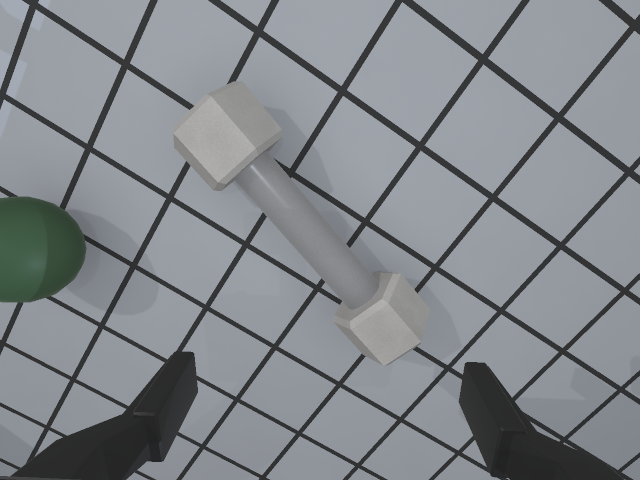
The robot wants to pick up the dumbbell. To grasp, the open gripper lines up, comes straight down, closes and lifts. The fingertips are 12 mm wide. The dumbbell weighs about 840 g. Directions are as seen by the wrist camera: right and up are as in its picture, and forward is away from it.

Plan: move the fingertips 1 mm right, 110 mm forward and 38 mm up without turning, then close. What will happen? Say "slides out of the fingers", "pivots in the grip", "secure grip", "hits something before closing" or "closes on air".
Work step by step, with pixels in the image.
Open fingertips: [259, 244] and [393, 247]
Their height above the table: 19 mm
Way in: clear.
The fingers overlap it by 16 mm from their tips.
Width at the pads: 43 mm
Once gripped, the pads press on it about 30° from head-on.
Weight: about 840 g
Center of mass: [309, 233], 12 mm horizontally from the middle of where it's gripped
That's more twist than the pads can resist.
Answer: pivots in the grip
